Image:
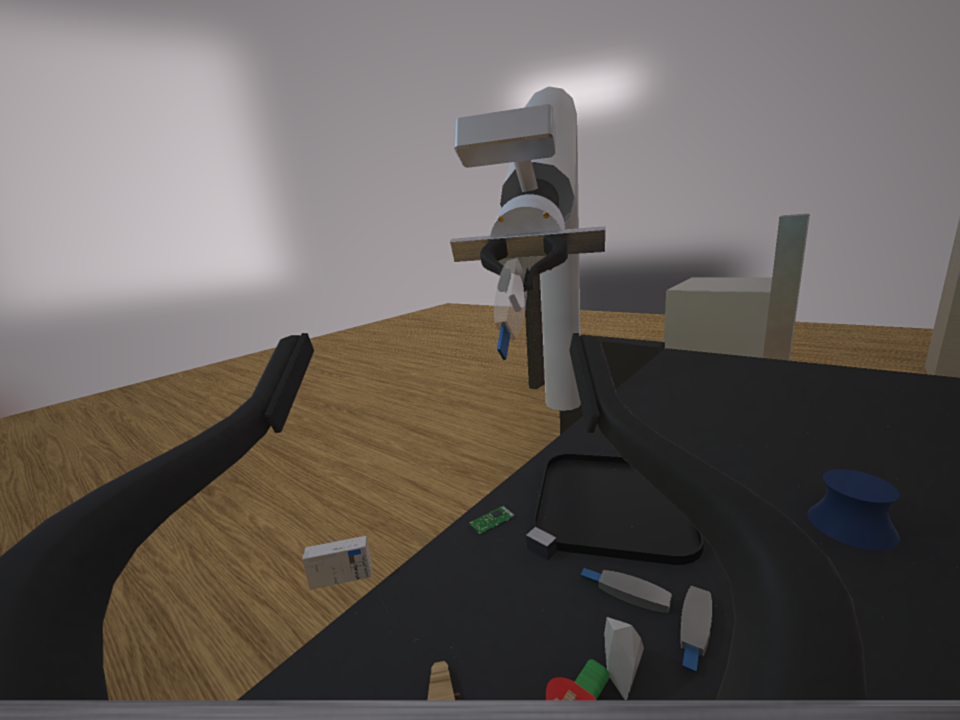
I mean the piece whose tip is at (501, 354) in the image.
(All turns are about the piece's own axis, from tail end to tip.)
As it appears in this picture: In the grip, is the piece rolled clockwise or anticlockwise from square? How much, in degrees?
14° anticlockwise
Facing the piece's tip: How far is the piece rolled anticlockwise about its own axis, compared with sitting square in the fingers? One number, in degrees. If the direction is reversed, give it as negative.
14
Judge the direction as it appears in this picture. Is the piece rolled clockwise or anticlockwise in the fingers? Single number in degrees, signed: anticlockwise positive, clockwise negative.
14
